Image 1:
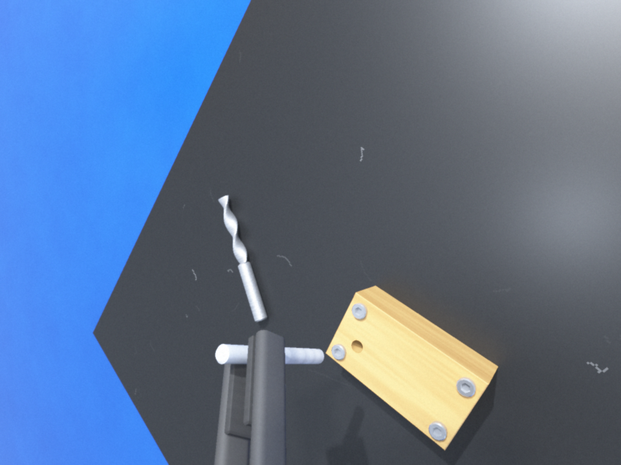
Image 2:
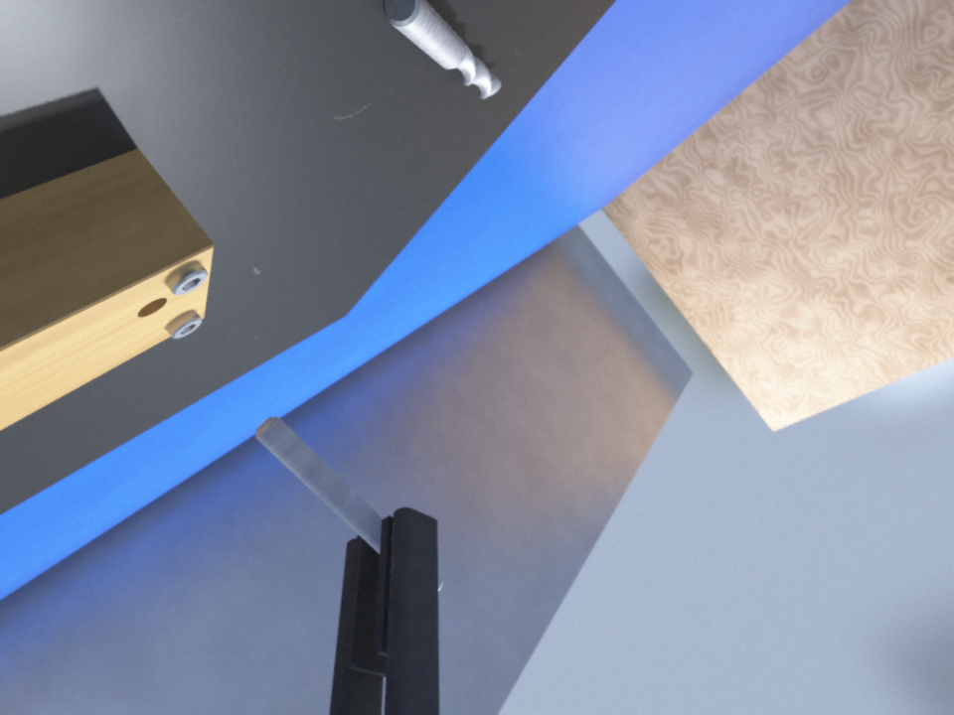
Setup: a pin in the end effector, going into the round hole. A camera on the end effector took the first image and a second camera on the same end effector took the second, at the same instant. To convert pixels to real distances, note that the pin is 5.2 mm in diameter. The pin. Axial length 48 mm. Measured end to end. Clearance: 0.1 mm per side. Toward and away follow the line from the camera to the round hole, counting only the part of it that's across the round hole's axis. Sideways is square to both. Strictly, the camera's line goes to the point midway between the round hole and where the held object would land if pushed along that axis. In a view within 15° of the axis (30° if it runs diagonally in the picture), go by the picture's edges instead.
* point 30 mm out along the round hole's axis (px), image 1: (319, 368)
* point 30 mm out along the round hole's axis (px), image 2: (260, 443)
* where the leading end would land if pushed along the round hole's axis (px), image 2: (169, 304)
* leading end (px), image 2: (263, 423)
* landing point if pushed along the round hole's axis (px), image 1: (353, 337)
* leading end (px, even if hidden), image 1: (319, 356)
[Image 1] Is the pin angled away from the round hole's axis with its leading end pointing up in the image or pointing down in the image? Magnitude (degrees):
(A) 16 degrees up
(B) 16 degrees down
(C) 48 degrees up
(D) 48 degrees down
B
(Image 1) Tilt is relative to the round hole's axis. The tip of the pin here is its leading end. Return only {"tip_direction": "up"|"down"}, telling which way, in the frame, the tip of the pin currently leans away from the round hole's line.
{"tip_direction": "down"}
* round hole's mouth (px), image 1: (357, 346)
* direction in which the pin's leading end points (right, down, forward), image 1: [0.58, 0.25, 0.77]
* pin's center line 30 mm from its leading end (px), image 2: (375, 530)
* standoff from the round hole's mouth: 27.4 mm
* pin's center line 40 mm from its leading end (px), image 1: (241, 354)
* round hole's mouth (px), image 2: (152, 307)
